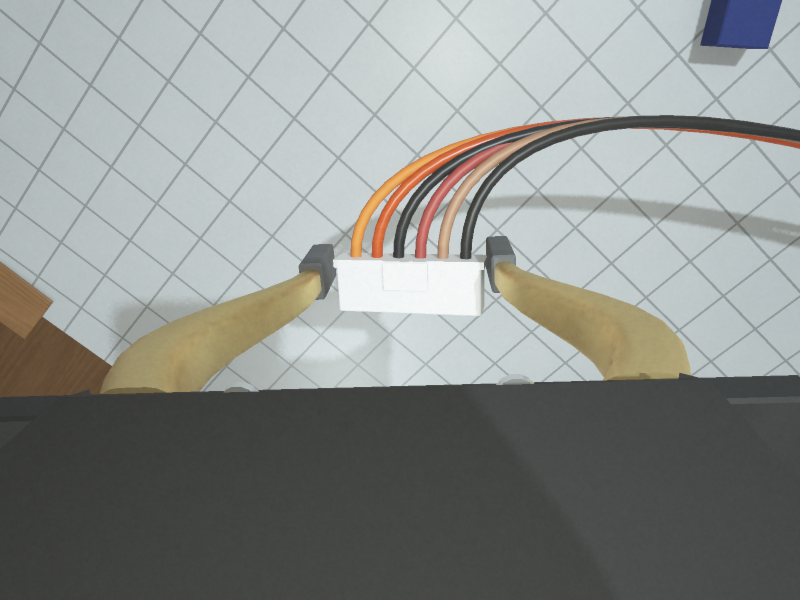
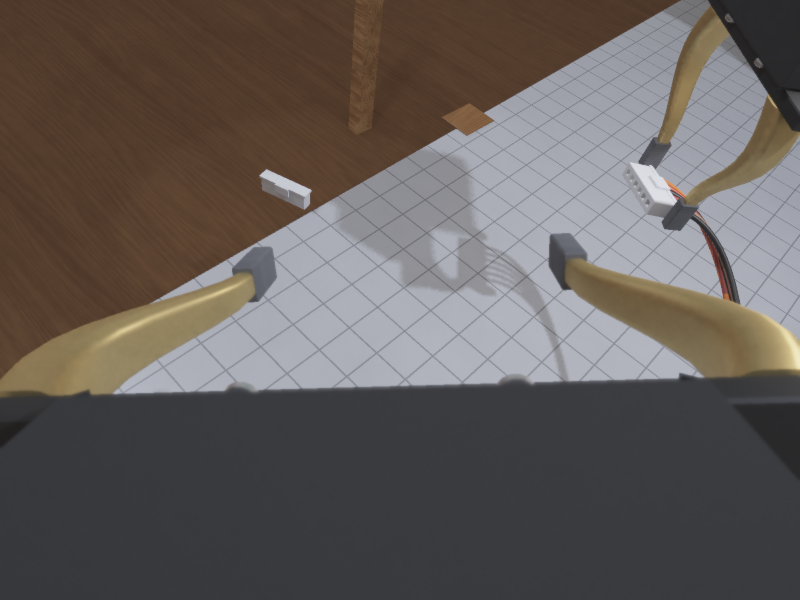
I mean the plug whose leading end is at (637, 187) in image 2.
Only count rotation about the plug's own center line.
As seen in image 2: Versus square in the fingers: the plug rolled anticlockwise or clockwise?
Anticlockwise
